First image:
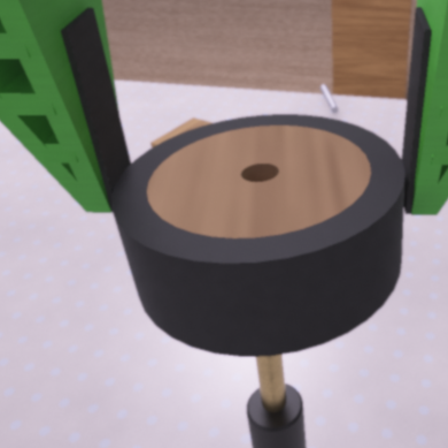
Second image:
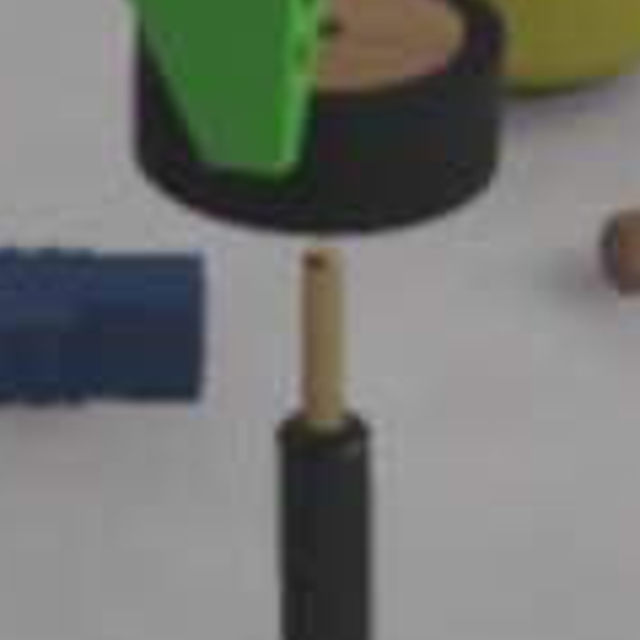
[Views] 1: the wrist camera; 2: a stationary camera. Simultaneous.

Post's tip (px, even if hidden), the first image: (264, 320)
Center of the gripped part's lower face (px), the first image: (271, 259)
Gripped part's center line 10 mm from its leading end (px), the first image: (265, 215)
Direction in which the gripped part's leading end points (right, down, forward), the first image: [0.05, 0.84, 0.54]
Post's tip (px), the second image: (321, 251)
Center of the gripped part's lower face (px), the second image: (315, 156)
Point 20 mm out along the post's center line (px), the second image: (319, 117)
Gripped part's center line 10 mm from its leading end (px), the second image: (317, 87)
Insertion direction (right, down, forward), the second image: [0.05, 0.90, 0.44]
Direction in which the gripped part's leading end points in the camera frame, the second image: [0.01, 0.90, 0.43]
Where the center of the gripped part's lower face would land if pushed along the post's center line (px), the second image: (317, 260)
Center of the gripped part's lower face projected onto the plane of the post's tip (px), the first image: (277, 318)

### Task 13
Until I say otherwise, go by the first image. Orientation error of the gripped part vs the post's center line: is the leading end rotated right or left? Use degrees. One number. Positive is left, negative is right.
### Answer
-1

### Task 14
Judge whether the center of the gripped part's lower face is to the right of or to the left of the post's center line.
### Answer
Right

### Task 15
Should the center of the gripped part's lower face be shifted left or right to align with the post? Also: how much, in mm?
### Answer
2.5 mm left

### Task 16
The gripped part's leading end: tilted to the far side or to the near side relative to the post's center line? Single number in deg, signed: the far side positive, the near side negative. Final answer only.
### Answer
-2

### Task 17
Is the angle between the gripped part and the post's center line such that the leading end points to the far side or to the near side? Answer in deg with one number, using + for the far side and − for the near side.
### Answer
-2
